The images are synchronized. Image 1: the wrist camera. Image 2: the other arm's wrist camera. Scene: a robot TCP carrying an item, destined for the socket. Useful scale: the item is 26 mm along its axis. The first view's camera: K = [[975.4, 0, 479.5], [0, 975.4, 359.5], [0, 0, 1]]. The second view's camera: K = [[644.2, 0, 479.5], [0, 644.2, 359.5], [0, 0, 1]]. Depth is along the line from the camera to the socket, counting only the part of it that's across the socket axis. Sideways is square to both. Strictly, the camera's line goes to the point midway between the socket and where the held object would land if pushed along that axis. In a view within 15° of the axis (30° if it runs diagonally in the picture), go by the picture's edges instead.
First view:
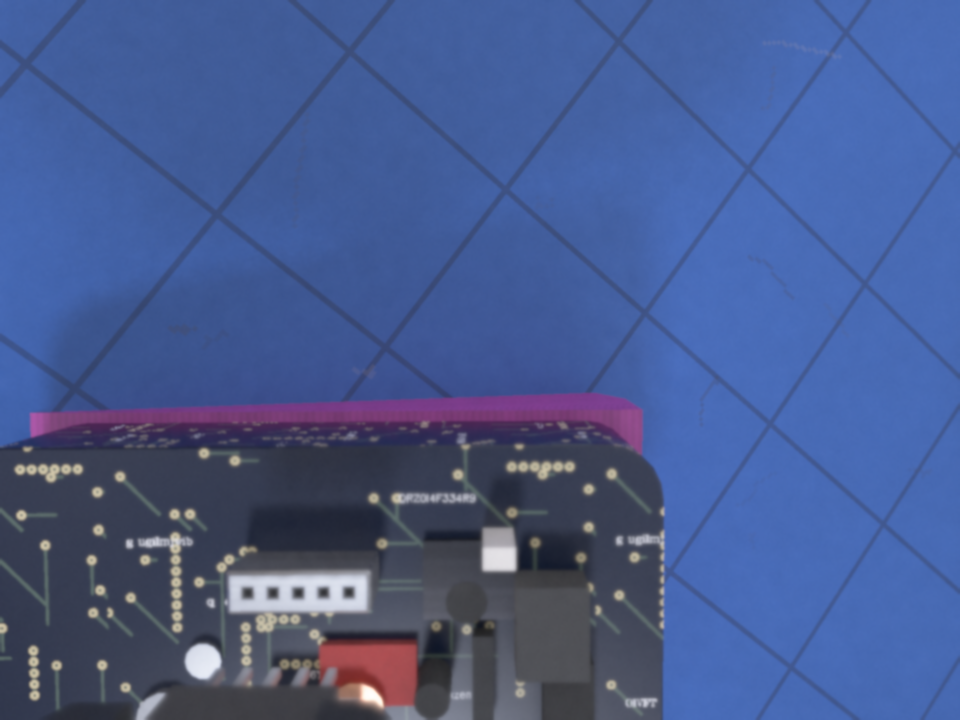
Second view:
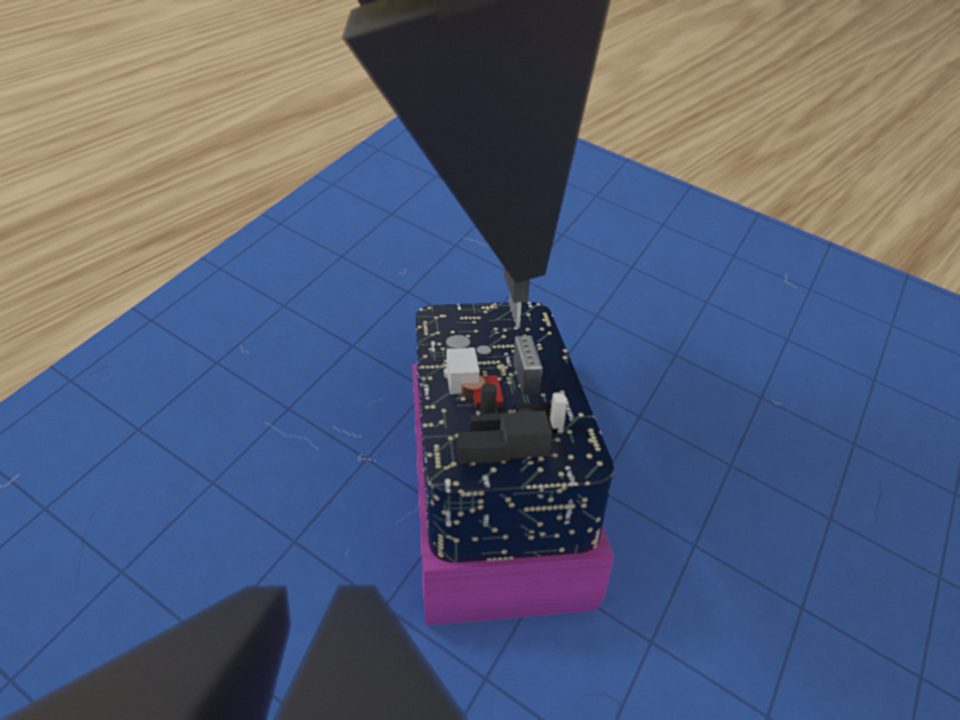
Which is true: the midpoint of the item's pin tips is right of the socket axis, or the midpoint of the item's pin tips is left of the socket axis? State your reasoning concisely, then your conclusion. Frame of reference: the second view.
Leading end at (514, 316), socket at (528, 350)
Gap along the axis ≈ 10.2 mm
Pushed straight in, it lands at (511, 351)
Its miss has a component of 16.7 px left
Scale that way ≈ 4.03 px/mm
Offset = 16.7 / 4.03 = 4.1 mm
Answer: Left
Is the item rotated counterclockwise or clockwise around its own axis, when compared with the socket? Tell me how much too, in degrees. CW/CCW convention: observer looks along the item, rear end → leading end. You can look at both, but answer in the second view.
0°
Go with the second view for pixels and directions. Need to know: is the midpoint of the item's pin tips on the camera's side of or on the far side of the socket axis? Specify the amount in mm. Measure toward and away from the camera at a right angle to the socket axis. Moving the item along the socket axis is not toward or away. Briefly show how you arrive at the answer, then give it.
The second view: leading end at (514, 316), socket at (528, 350)
The first view: leading end at (276, 672), socket at (298, 593)
Let g be the gap along the axis, d the offset away from the second view's camera, and s the offset to the right in the second view
s ≈ -4.1 mm
In the second view it looks 8.0 mm out along the axis: 0.84 g + 0.55 d + 0.01 s = 8.0
In the first view it looks 2.2 mm across the axis (right is positive): -0.94 d - 0.35 s = 2.2
Solving: g = 10.1 mm, d = -0.8 mm
Answer: 0.8 mm to the camera's side
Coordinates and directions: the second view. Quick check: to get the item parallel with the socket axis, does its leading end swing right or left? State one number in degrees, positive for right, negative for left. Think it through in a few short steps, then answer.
Leading end at (514, 316)
10 mm back along its center line: (516, 278)
If it were straight, that would be at (516, 278)
The difference has a component of 0.3 px left
At about 4.34 px/mm, that's 0.3 / 4.34 = 0.1 mm
Its rear end leans asin(0.1 / 10) = 1° that way, so its leading end points right
Answer: -1
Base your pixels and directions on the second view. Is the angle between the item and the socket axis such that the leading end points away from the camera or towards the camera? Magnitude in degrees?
1° towards
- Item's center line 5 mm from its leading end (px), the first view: (263, 694)
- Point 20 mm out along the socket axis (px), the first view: (251, 666)
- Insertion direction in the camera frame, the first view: [0.00, -0.05, 1.00]
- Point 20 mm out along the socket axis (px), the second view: (534, 278)
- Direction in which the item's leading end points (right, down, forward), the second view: [-0.02, 0.83, 0.55]
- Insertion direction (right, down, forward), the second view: [-0.03, 0.82, 0.57]
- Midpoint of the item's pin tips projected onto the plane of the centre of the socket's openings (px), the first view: (297, 634)
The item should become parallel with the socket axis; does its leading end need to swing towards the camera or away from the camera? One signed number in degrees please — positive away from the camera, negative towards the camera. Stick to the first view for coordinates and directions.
+1
